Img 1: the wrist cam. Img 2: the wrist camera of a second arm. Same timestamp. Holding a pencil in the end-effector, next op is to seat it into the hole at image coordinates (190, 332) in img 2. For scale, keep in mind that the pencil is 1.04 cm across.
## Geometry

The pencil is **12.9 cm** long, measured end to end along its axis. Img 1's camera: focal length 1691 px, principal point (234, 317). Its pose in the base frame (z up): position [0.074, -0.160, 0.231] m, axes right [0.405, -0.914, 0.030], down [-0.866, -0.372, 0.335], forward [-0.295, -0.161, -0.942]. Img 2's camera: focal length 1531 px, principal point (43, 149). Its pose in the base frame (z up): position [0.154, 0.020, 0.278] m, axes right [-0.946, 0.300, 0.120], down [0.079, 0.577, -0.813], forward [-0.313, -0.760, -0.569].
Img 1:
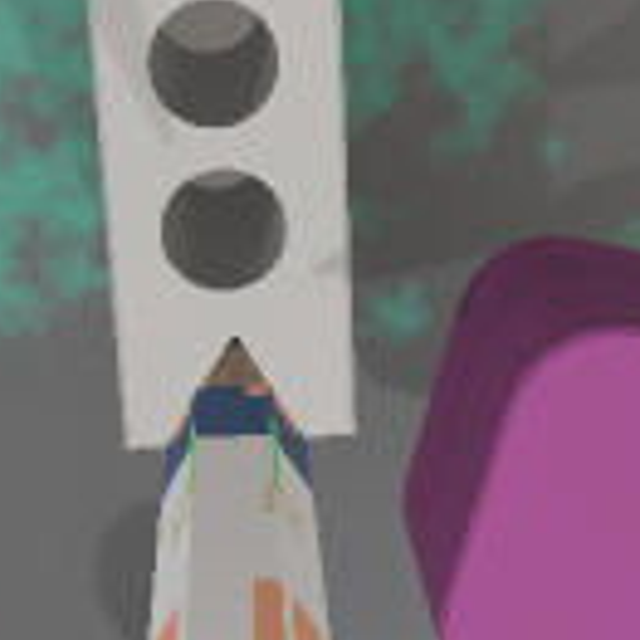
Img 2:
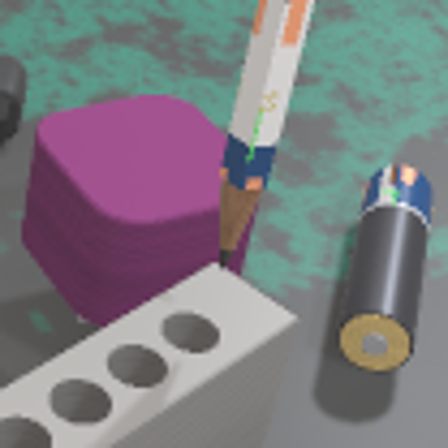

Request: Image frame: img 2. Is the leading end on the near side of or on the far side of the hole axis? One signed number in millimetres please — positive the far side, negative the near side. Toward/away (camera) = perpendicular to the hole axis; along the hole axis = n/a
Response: 5.6
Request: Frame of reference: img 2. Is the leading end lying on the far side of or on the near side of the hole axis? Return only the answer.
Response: far side
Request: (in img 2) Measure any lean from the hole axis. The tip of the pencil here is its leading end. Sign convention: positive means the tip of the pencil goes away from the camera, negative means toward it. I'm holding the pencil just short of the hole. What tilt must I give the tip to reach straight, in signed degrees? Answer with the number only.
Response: -3
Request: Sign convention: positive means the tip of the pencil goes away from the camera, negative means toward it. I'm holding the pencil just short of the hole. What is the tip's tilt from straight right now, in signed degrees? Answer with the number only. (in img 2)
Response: 3
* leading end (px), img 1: (234, 342)
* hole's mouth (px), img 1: (223, 230)
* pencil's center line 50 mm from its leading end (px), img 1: (238, 603)
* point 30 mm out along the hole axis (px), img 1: (232, 341)
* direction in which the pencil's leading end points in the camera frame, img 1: [0.00, -0.30, 0.95]
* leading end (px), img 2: (221, 268)
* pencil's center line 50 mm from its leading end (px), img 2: (272, 59)
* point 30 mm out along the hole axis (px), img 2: (218, 213)
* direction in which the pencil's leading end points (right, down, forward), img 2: [-0.11, 0.79, 0.61]
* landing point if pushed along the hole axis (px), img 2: (209, 318)
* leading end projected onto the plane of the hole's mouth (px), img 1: (230, 294)
